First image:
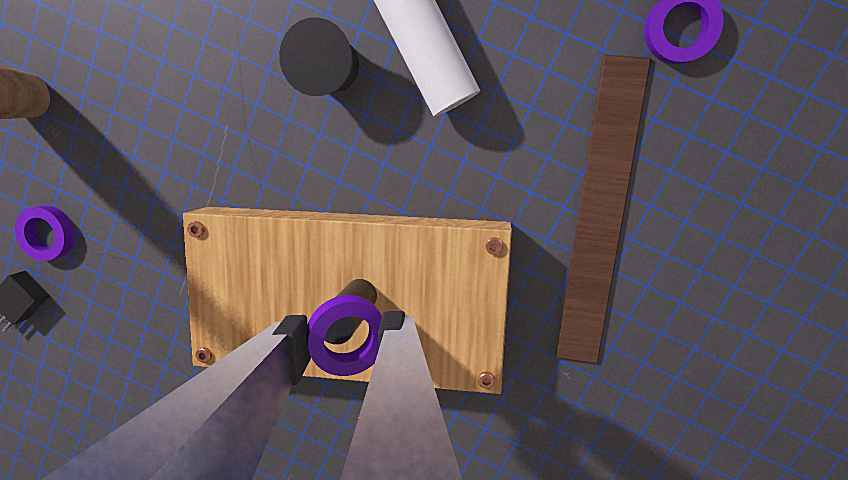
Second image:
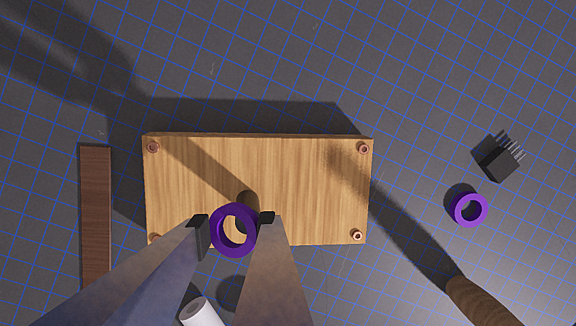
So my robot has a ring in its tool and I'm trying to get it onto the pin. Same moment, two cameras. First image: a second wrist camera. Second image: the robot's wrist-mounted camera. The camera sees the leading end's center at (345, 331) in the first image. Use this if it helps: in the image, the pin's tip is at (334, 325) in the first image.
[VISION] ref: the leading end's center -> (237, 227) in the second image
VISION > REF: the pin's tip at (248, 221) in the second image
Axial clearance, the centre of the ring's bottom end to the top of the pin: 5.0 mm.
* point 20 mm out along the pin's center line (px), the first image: (311, 353)
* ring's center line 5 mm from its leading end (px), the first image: (348, 338)
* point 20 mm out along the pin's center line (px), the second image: (249, 240)
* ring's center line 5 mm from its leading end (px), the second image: (232, 231)
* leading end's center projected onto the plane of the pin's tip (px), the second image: (237, 223)
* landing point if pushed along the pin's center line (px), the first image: (350, 325)
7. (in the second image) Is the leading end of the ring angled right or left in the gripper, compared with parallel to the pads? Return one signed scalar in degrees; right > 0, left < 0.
19
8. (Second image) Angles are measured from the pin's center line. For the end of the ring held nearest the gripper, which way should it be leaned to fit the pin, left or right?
right
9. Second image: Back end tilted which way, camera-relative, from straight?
Toward the camera.
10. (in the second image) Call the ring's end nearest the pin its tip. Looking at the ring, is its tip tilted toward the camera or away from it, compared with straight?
away
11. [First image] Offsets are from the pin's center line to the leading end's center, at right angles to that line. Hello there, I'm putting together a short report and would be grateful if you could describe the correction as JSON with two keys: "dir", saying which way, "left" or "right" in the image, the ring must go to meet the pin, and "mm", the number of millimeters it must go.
{"dir": "left", "mm": 4.7}
